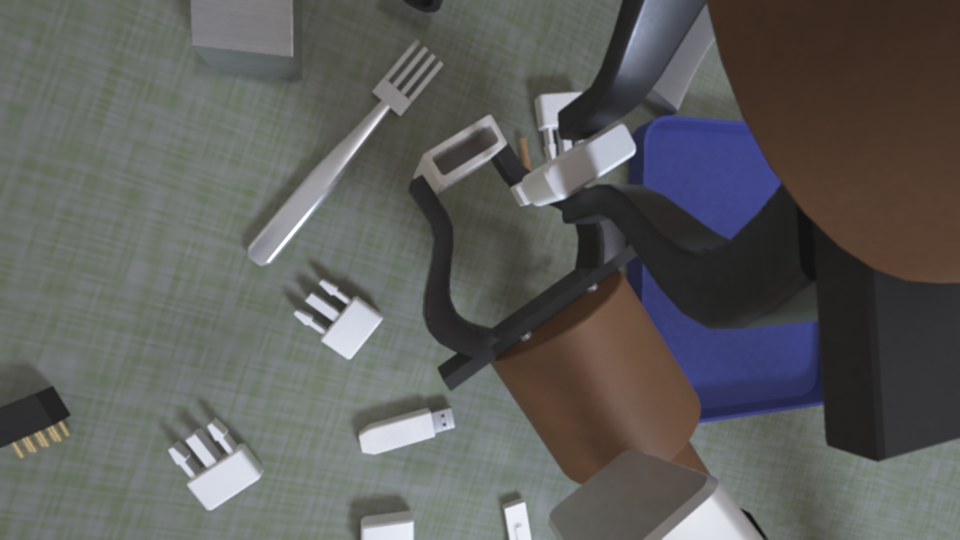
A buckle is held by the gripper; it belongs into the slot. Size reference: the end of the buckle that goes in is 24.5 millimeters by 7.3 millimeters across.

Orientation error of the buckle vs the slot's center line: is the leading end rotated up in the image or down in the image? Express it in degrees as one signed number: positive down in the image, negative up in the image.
0

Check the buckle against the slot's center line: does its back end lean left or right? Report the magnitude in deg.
Right, 1°

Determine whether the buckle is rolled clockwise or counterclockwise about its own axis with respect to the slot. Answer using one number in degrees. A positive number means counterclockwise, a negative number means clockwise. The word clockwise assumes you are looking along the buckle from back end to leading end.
-1

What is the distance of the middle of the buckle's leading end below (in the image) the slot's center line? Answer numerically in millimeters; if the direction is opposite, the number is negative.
12.0

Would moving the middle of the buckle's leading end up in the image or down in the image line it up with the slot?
Up

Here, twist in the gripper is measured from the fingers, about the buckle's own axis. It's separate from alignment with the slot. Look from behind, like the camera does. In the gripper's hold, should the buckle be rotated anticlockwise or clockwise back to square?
It should be rotated clockwise by 30 degrees.

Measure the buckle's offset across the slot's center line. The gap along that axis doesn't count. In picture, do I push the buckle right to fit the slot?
No
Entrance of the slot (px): (466, 149)
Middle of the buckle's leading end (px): (540, 182)
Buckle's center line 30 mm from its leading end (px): (581, 164)
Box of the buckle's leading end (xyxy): [509, 157, 569, 206]
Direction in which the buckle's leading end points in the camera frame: [-0.25, -0.03, 0.97]
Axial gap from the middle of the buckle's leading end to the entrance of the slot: 8.1 mm
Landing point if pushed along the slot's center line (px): (531, 185)
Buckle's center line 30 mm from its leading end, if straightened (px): (579, 164)
